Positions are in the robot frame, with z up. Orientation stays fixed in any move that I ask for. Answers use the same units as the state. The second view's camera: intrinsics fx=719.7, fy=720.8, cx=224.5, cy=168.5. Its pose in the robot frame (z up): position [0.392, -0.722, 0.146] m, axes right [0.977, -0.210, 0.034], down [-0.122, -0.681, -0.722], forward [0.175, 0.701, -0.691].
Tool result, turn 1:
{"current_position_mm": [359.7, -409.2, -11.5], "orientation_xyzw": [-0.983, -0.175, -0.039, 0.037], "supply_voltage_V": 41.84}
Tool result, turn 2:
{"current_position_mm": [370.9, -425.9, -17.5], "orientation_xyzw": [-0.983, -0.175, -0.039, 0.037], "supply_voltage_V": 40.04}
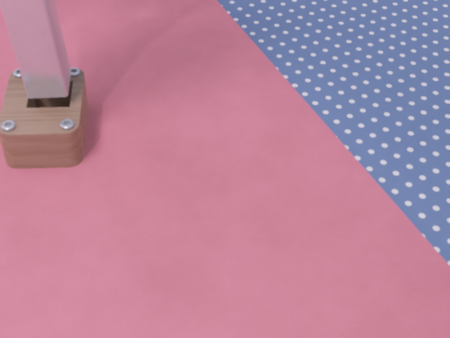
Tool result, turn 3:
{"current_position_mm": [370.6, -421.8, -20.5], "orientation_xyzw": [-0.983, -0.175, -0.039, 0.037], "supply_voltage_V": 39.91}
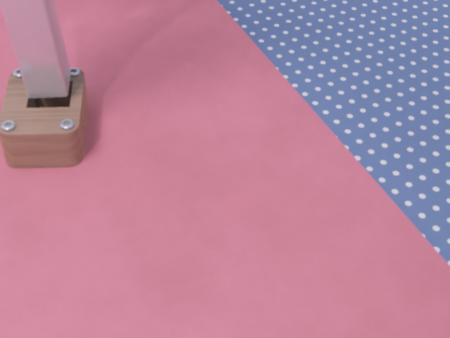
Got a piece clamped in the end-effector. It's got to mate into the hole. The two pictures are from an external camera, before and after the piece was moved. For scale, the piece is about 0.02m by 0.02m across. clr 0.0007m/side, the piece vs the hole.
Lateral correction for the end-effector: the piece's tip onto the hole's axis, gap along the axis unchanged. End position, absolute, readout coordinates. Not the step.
[370.1, -425.3, -20.5]
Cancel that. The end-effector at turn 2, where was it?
[370.9, -425.9, -17.5]
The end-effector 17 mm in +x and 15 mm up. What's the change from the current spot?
[17.0, 0.0, 15.0]
